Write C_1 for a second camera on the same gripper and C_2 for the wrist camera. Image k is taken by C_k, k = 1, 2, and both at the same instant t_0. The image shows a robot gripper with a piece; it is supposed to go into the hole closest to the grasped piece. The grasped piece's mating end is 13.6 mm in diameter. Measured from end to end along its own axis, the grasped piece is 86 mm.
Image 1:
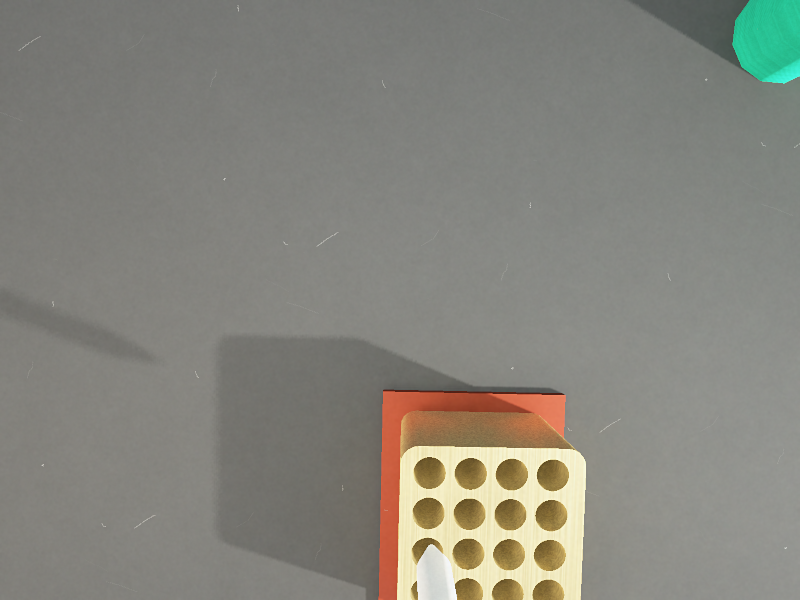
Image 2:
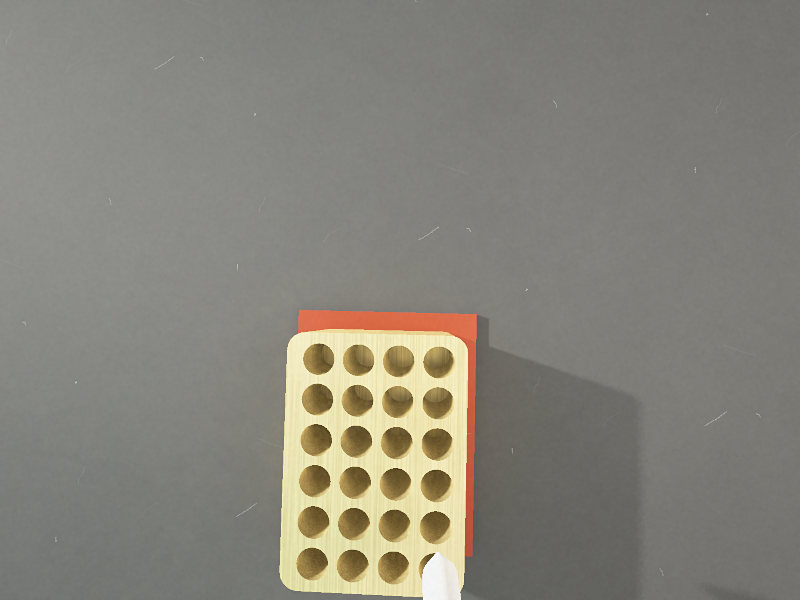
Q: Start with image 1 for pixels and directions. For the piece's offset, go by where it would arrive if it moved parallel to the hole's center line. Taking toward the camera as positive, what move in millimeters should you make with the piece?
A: 0.8 mm
